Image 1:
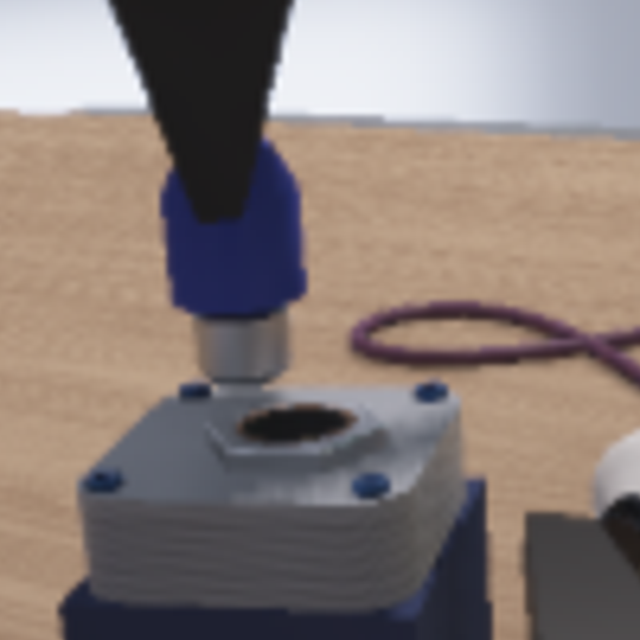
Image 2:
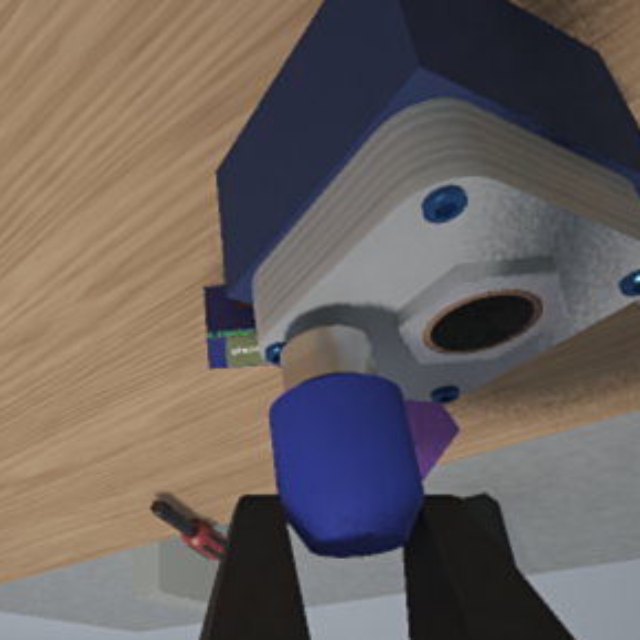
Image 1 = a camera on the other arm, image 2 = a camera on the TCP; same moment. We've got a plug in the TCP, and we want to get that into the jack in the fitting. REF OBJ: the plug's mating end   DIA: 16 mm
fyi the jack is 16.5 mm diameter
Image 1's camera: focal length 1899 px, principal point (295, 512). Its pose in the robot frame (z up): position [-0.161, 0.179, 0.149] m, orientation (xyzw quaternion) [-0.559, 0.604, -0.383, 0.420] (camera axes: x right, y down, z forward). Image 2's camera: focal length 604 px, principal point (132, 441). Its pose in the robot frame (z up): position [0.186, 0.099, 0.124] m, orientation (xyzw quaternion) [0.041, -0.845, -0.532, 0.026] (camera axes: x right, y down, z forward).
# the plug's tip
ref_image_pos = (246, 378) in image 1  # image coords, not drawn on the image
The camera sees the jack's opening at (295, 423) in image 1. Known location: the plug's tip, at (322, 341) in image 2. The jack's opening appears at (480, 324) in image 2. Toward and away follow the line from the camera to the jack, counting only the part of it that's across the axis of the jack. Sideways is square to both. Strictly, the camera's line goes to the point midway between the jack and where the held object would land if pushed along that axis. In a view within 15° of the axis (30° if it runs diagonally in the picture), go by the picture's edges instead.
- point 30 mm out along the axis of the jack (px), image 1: (279, 230)
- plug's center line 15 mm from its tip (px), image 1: (238, 290)
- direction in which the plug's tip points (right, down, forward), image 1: [0.08, 0.93, 0.35]
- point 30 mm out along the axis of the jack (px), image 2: (528, 481)
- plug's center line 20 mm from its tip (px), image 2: (338, 438)
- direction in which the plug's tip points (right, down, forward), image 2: [0.00, -0.90, 0.43]
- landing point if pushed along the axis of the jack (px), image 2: (322, 340)
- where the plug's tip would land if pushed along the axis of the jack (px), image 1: (246, 379)
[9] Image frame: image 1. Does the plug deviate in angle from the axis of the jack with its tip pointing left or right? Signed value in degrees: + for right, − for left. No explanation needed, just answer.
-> 0.0
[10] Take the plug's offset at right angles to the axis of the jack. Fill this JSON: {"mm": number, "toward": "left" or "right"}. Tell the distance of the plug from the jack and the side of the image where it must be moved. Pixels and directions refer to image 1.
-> {"mm": 7.1, "toward": "right"}
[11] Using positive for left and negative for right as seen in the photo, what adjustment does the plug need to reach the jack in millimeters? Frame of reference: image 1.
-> -7.1 mm
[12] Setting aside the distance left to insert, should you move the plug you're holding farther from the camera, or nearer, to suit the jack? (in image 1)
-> Nearer
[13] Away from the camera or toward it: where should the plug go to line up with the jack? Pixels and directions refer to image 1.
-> Toward it
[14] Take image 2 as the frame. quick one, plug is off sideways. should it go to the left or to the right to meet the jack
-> to the right
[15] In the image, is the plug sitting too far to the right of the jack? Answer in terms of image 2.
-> No
